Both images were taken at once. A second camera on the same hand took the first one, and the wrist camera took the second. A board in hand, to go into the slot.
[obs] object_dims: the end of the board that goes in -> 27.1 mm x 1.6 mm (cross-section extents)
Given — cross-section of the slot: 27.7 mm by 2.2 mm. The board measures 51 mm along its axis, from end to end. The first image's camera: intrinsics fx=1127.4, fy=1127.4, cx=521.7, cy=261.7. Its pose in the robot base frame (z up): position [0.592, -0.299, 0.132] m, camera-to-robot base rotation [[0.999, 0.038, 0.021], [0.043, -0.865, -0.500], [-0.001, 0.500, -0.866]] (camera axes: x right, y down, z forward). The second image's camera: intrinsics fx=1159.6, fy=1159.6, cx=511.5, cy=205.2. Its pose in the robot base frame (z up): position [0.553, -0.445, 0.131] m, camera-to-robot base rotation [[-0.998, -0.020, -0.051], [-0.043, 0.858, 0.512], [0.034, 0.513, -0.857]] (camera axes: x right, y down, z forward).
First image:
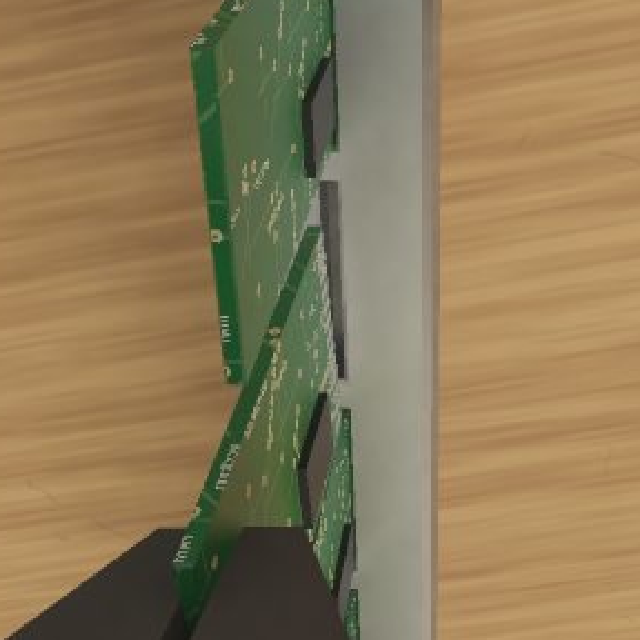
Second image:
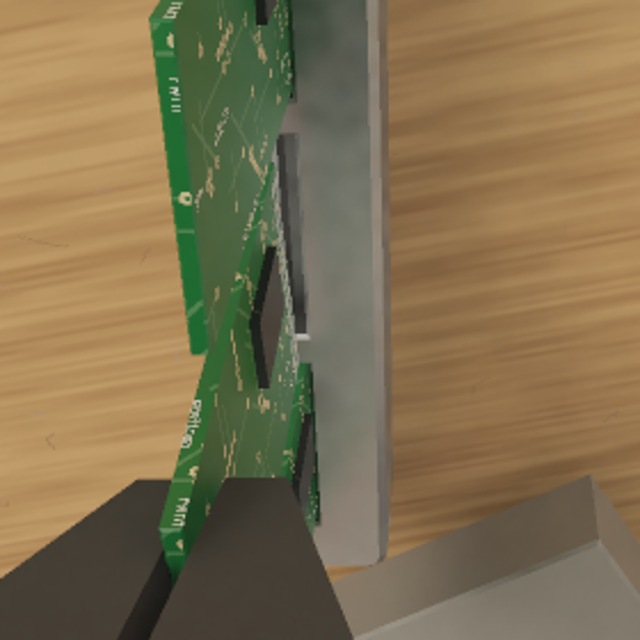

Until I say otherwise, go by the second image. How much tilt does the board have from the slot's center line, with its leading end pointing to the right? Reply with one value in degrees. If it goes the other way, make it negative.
-1
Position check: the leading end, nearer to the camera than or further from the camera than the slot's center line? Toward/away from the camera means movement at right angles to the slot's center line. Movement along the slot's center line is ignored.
Nearer
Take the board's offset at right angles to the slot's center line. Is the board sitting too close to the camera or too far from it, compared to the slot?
Too close
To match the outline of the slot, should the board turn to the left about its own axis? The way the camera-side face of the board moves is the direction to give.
No
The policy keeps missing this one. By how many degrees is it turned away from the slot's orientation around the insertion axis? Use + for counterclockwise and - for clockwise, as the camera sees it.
3°
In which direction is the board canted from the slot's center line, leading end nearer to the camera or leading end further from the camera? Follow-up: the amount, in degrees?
0 deg
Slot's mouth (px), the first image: (332, 287)
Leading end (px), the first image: (325, 328)
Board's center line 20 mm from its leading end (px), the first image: (291, 438)
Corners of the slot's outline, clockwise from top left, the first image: (317, 183), (336, 184), (345, 381), (328, 381)
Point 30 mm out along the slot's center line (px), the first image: (286, 448)
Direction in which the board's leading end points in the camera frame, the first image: [0.02, -0.49, 0.87]
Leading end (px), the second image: (280, 267)
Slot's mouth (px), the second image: (291, 241)
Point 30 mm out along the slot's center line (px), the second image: (250, 412)
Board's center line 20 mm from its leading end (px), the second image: (256, 384)
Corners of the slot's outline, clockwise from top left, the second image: (275, 136), (294, 137), (306, 336), (288, 336)
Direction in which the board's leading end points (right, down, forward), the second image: [-0.05, -0.52, 0.85]
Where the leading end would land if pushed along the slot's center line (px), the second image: (288, 233)
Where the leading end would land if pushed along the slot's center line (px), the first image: (334, 296)
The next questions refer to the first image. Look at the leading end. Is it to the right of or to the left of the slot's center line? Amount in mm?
0.6 mm right
